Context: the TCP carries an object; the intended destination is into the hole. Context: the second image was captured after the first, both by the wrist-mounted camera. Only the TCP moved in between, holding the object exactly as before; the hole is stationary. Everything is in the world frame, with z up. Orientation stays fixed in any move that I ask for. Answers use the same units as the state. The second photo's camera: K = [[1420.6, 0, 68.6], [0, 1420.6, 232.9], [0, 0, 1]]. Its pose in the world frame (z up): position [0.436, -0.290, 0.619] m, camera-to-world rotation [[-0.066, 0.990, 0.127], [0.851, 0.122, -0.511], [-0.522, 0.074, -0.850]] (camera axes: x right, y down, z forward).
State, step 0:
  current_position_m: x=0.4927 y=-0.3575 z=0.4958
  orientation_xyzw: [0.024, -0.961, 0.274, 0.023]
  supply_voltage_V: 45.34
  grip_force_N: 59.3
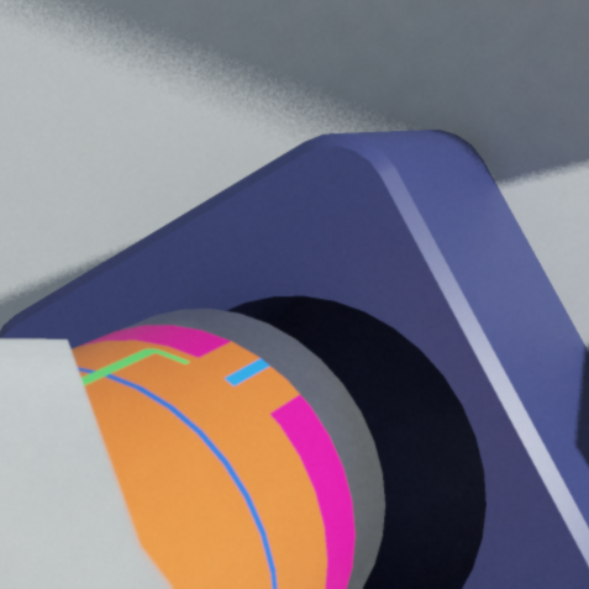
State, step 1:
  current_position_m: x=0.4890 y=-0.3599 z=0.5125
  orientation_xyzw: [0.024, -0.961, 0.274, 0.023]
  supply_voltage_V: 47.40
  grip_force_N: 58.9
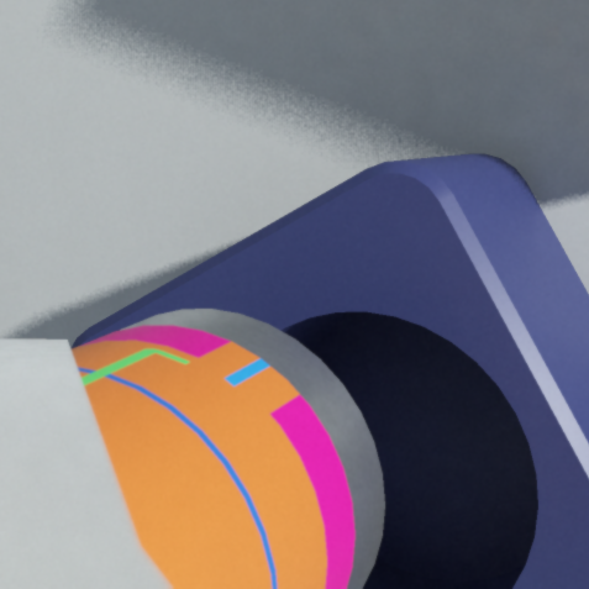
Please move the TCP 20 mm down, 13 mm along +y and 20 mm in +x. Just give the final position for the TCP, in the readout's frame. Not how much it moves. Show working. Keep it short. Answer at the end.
Now at x=0.4890 y=-0.3599 z=0.5125
Move by x=0.0200 y=0.0130 z=-0.0200
x: 0.4890 + 0.0200 = 0.5090
y: -0.3599 + 0.0130 = -0.3469
z: 0.5125 - 0.0200 = 0.4925
So: x=0.5090 y=-0.3469 z=0.4925
